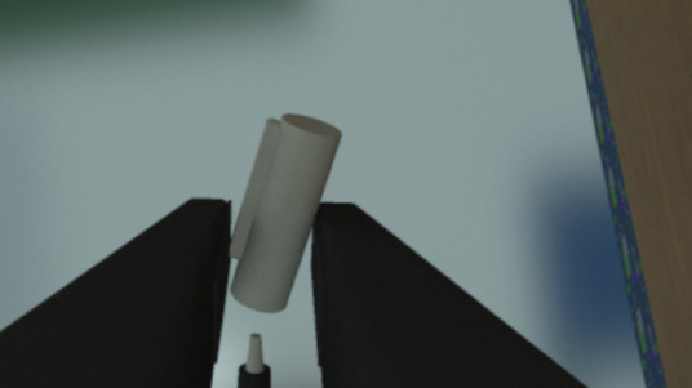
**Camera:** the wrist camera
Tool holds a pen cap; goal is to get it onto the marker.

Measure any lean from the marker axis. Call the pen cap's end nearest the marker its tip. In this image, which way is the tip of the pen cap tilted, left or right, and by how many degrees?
Left, 14.1 degrees

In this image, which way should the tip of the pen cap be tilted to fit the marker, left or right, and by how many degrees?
Right, 14.1 degrees

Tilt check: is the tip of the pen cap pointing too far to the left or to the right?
left

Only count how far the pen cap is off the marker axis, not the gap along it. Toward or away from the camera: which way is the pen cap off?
Away from the camera

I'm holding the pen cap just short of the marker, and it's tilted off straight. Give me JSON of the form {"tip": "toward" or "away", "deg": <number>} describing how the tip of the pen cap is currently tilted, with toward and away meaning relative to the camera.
{"tip": "away", "deg": 6.2}

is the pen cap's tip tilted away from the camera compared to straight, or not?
yes

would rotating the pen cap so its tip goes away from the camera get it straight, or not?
no
